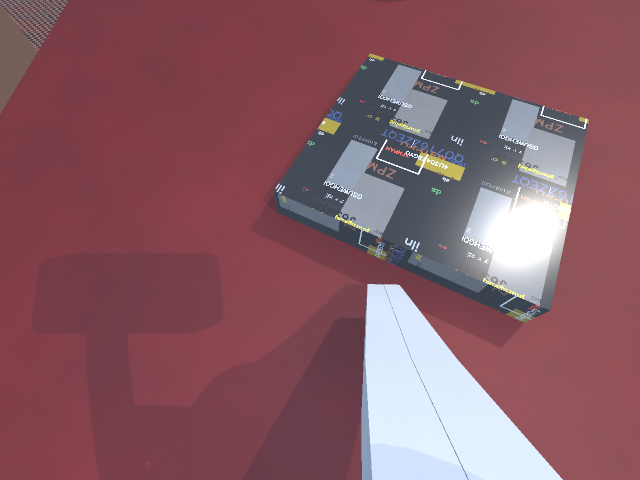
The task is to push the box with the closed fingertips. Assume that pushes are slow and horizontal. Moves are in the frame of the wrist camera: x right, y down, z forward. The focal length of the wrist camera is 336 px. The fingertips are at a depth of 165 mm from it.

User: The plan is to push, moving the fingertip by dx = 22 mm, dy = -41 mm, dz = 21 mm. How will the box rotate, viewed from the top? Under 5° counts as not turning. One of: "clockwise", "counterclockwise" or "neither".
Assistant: neither
